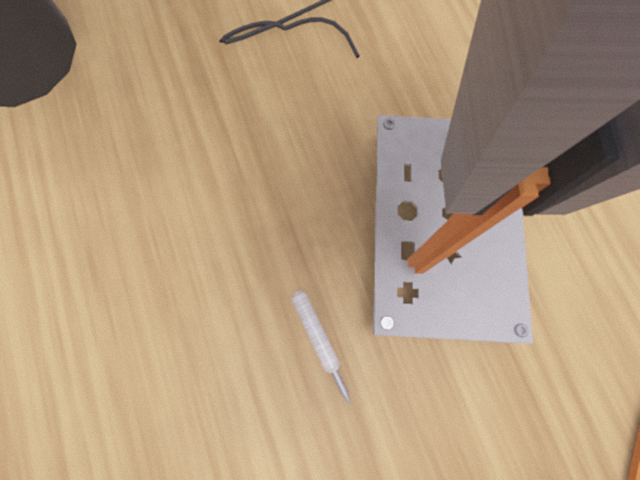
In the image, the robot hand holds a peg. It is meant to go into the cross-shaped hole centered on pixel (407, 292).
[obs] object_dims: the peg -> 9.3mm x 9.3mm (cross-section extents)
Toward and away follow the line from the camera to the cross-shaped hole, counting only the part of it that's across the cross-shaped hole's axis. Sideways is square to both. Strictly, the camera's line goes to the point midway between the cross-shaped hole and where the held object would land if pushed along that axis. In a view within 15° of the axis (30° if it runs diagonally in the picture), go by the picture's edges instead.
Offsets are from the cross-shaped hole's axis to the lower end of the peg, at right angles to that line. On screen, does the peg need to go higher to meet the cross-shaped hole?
No
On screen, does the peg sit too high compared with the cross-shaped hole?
Yes
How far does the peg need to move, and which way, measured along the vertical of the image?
9.9 mm toward the bottom
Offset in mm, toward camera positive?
-7.7 mm
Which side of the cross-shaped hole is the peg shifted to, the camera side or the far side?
The far side, 7.7 mm.
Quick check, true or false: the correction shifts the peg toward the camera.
True
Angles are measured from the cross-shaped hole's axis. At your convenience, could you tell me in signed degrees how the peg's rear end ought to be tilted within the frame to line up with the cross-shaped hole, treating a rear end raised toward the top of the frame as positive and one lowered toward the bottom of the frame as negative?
-3°
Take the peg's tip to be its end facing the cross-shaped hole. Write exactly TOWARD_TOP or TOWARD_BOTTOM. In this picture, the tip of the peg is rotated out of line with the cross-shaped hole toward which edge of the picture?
TOWARD_BOTTOM
